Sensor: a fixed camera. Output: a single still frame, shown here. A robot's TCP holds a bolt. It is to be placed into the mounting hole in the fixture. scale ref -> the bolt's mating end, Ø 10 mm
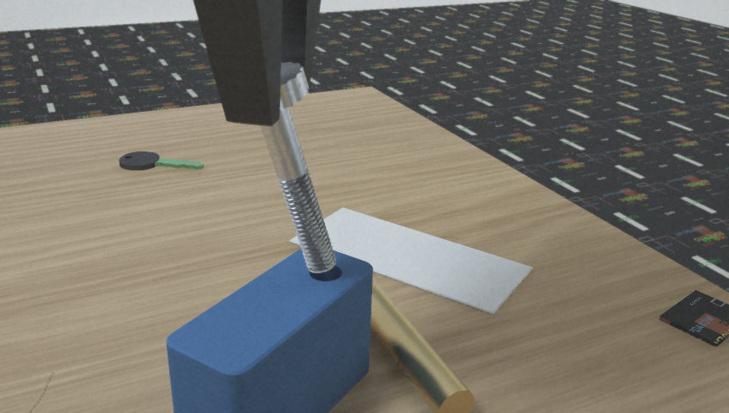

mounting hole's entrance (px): [325, 272]
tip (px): [322, 265]
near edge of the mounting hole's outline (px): [325, 281]
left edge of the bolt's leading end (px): [308, 268]
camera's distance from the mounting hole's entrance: 23.6 cm
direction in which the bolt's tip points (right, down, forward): [0.23, 0.84, 0.49]
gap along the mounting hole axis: 3.7 mm
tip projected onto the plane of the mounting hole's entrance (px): [322, 274]

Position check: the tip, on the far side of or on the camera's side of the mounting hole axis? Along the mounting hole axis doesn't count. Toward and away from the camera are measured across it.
camera's side

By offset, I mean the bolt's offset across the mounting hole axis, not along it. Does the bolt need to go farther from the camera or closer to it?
Farther from the camera, by 1.4 mm.

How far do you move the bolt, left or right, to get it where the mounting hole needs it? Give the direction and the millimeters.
1.1 mm right

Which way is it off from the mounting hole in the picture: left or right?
Left

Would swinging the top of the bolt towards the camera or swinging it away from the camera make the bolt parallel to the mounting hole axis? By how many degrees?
away, 4 degrees

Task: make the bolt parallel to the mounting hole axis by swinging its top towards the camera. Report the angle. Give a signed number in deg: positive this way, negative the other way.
-4

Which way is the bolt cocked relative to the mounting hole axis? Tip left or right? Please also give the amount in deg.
right, 15 degrees
